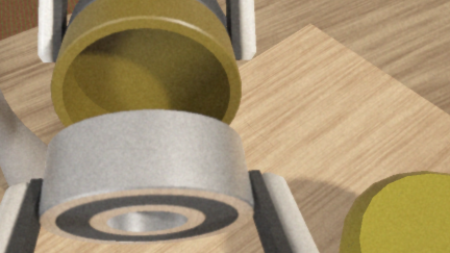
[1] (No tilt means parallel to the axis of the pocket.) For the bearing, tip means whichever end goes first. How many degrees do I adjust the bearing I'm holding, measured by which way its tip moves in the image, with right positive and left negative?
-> 2.5°
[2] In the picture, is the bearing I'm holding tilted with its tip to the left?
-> Yes
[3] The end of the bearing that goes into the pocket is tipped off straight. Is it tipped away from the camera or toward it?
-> toward
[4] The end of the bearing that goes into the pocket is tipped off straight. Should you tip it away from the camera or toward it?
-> away
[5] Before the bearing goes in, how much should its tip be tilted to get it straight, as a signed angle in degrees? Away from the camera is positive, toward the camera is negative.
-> +19.7°
